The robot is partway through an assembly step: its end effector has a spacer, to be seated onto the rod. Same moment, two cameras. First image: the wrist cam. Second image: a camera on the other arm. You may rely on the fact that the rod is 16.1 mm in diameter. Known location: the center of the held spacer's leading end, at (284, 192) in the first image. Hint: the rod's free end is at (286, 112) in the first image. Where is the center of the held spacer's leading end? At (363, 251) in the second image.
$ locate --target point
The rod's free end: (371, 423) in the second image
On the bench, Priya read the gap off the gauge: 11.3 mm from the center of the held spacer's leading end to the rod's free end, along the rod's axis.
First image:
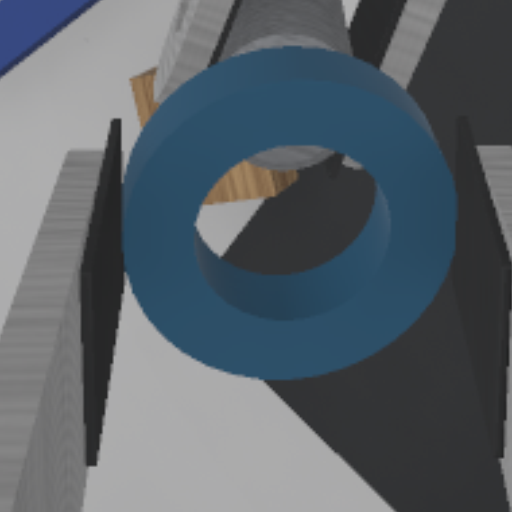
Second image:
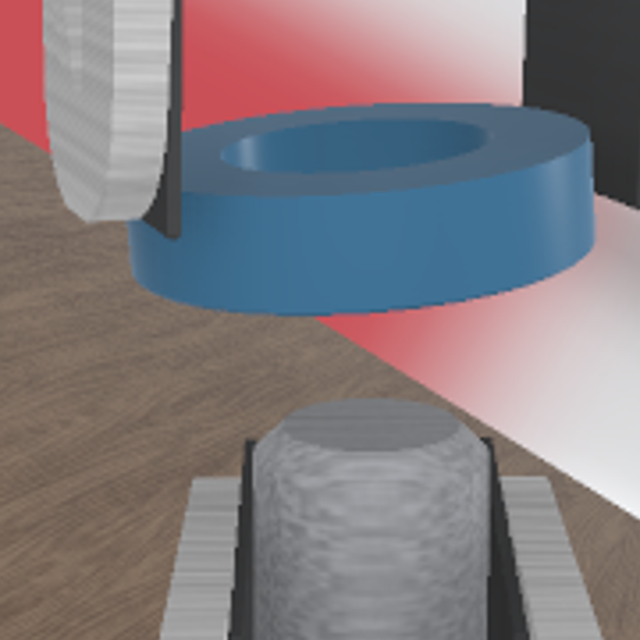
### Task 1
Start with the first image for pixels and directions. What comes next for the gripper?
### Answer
Tilt the spacer's back end 4.3 degrees left, pivoting on its leading end. Move the spacer 3 mm towards the camera. Then slide it straight on.
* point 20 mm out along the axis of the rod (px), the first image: (294, 212)
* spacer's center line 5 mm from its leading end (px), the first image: (290, 219)
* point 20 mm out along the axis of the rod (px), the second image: (371, 133)
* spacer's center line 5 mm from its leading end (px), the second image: (358, 180)
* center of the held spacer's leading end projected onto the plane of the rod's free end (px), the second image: (363, 410)
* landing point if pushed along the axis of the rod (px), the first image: (279, 137)
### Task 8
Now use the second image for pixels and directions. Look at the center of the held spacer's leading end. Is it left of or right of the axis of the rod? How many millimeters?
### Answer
1 mm left
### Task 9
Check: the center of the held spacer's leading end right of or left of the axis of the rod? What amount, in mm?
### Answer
1 mm left
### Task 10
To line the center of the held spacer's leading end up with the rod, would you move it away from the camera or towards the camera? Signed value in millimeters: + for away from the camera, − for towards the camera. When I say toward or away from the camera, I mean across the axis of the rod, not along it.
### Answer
-3
